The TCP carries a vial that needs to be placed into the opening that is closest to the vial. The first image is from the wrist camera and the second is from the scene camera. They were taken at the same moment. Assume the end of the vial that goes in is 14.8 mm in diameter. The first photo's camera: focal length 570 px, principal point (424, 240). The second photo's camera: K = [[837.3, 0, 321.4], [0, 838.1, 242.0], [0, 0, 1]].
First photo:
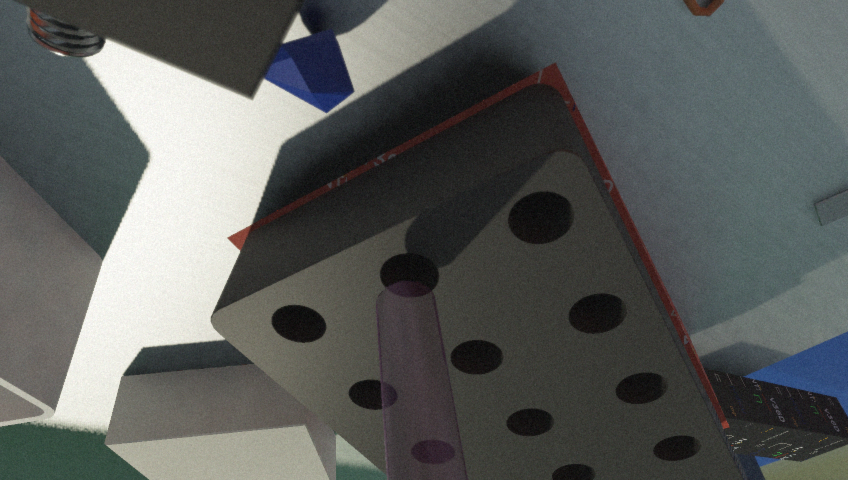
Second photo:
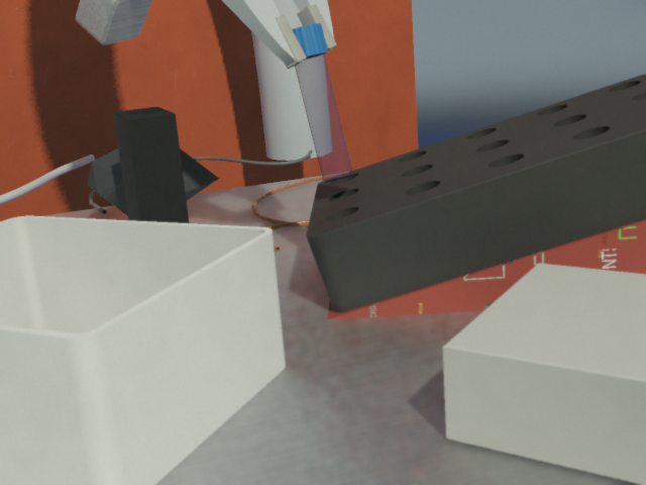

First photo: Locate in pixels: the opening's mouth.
(409, 276)
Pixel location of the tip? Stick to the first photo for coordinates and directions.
(405, 300)
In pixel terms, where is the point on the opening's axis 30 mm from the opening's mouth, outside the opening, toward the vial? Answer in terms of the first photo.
(402, 368)
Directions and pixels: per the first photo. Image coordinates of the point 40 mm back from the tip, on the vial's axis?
(423, 446)
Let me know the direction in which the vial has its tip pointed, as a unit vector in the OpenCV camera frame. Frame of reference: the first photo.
[-0.11, -0.62, 0.77]
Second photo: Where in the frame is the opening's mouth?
(343, 194)
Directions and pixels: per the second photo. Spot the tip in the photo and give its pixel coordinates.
(338, 178)
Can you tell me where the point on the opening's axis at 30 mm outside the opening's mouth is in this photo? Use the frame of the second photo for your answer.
(323, 135)
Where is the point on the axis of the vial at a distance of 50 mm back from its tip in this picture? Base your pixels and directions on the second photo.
(313, 74)
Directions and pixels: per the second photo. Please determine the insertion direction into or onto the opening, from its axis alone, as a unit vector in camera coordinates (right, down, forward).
[0.33, 0.91, 0.25]
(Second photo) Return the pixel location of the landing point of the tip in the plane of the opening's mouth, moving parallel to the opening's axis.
(344, 194)
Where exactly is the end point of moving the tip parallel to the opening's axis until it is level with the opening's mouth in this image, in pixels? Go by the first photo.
(407, 277)
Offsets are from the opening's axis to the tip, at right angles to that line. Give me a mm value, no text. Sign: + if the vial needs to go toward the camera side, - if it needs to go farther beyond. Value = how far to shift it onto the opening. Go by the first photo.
1
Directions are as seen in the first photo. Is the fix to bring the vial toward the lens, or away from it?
Toward the lens, 1 mm.
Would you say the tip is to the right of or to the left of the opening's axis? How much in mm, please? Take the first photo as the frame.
left, 1 mm
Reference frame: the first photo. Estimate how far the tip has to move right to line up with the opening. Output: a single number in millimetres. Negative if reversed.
1
